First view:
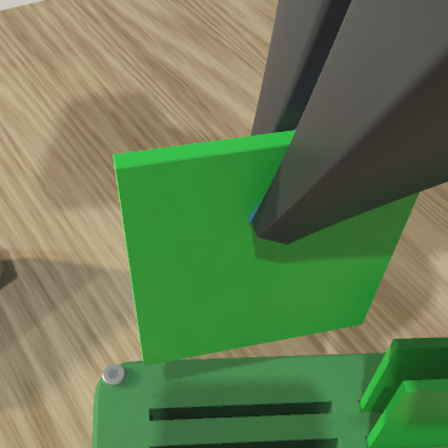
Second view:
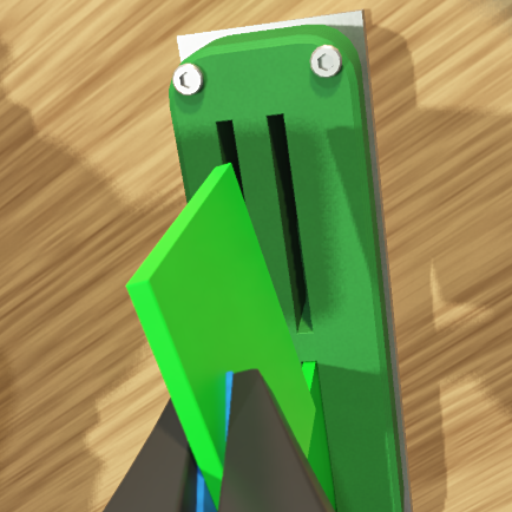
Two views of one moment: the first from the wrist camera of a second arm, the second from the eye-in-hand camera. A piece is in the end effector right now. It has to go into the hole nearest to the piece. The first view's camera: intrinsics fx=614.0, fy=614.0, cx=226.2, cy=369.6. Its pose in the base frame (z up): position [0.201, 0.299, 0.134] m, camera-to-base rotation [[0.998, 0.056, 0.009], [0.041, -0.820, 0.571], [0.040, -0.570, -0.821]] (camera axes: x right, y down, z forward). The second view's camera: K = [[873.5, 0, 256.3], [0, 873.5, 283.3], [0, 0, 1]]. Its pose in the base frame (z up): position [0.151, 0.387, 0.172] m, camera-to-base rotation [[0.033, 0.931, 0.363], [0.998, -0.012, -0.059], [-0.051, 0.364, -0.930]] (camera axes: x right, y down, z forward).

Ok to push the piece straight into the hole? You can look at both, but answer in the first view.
Not yet. Roll the piece 10 deg clockwise, as seen from its tail end. Then push it straight in.
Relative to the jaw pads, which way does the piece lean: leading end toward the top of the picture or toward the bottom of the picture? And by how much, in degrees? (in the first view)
0 deg
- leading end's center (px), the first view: (254, 339)
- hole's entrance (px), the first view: (242, 410)
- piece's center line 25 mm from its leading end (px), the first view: (266, 265)
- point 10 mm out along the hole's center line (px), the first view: (245, 393)
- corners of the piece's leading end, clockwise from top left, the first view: (141, 355), (357, 314), (362, 325), (144, 366)
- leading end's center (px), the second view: (268, 293)
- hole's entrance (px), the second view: (290, 229)
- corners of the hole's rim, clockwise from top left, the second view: (266, 116), (283, 114), (312, 332), (297, 333)
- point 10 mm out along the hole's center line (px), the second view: (285, 244)
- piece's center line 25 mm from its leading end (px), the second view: (245, 358)
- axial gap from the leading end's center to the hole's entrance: 35.3 mm
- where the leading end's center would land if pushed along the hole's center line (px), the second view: (290, 229)
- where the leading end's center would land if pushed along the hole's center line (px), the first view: (243, 410)
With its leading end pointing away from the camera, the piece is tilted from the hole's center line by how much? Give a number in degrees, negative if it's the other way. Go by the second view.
0
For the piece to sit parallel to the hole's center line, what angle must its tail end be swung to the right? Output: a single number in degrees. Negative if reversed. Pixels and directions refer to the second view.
0
